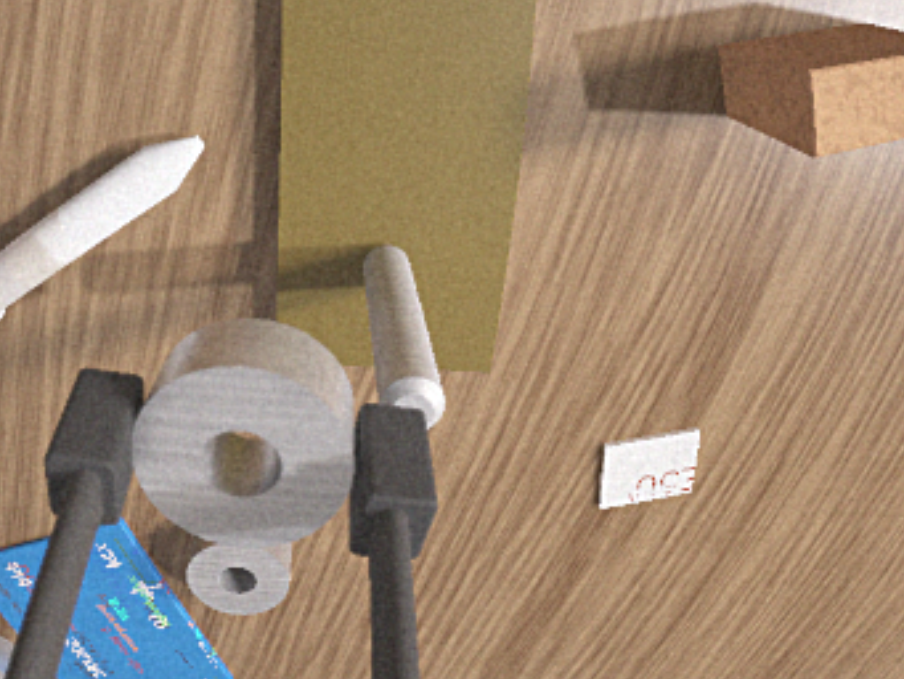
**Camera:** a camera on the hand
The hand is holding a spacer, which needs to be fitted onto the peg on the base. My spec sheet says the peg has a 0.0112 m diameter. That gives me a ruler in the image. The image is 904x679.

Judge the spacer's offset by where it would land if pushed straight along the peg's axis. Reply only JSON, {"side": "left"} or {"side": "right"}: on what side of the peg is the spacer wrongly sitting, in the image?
{"side": "left"}
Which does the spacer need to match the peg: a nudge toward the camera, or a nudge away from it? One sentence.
It needs a nudge away from the camera.
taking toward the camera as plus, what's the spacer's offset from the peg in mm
+5.2 mm
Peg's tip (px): (412, 412)
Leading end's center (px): (253, 408)
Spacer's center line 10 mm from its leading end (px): (245, 445)
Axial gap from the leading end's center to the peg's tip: 6.2 mm
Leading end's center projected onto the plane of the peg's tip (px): (256, 388)
